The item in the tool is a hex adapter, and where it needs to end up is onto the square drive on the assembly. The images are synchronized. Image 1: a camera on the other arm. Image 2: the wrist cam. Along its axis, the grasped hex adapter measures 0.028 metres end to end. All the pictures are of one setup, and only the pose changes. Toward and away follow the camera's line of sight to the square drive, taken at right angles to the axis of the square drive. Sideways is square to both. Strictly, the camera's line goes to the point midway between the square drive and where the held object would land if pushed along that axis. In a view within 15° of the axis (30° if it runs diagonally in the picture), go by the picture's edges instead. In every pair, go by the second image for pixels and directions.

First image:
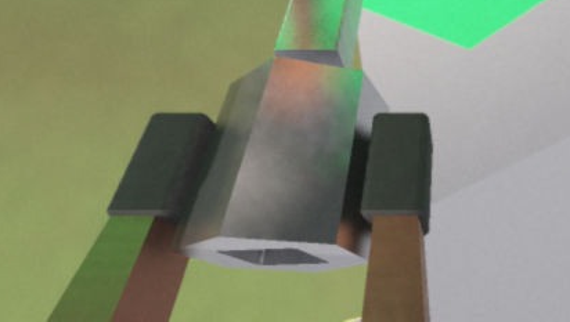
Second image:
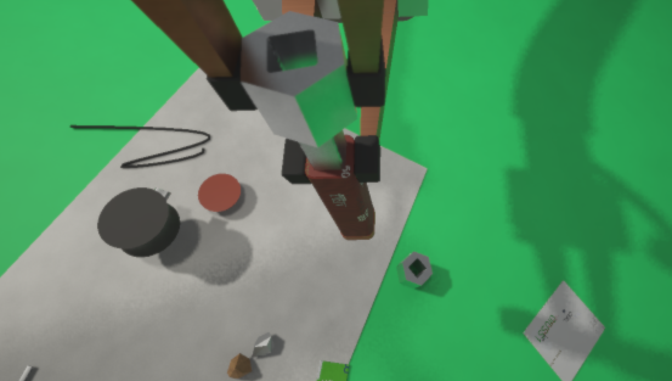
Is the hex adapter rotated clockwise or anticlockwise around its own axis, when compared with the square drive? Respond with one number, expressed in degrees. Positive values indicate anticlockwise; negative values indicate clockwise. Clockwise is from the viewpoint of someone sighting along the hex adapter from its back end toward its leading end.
10.3
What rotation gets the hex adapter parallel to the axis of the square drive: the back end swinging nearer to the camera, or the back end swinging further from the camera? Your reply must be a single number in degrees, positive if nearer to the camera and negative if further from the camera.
0.0
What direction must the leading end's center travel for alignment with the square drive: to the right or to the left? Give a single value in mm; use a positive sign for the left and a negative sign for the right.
1
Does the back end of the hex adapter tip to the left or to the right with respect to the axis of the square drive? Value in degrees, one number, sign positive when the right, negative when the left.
0.0

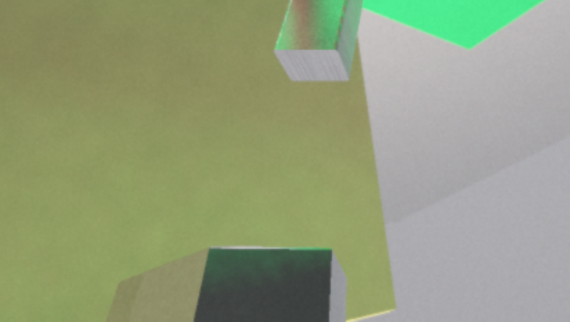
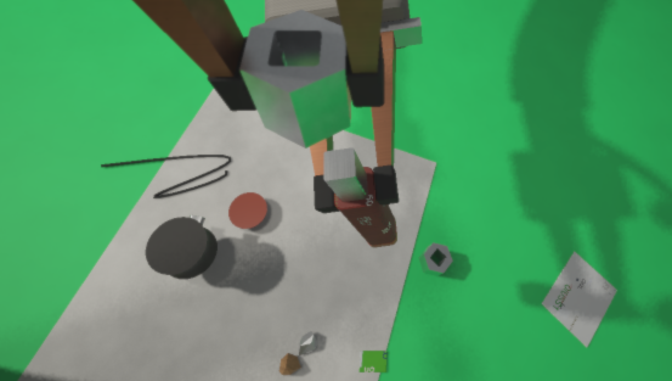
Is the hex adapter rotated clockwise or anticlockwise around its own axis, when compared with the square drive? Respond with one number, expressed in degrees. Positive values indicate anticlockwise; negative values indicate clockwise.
-3.5
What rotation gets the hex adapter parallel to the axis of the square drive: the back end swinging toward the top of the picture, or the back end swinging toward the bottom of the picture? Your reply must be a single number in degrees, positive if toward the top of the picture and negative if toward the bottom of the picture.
-5.8
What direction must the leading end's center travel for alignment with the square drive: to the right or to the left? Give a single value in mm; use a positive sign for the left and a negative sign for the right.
-1
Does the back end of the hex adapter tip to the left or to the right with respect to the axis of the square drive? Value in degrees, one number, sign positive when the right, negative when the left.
8.4
